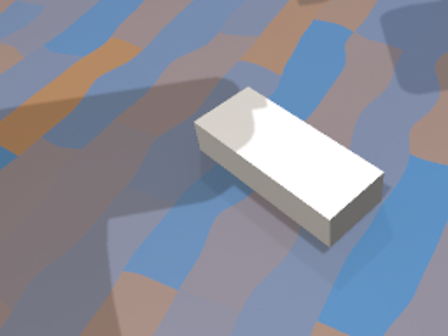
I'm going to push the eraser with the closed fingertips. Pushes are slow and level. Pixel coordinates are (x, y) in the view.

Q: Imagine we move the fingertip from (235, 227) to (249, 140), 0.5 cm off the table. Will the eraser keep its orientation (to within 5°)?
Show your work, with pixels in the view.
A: In the view, it goes mostly up.
The center of mass is at (285, 160).
The push's line passes left of the center of mass.
Pushing up, left of the center of mass, turns it clockwise.
Answer: No.
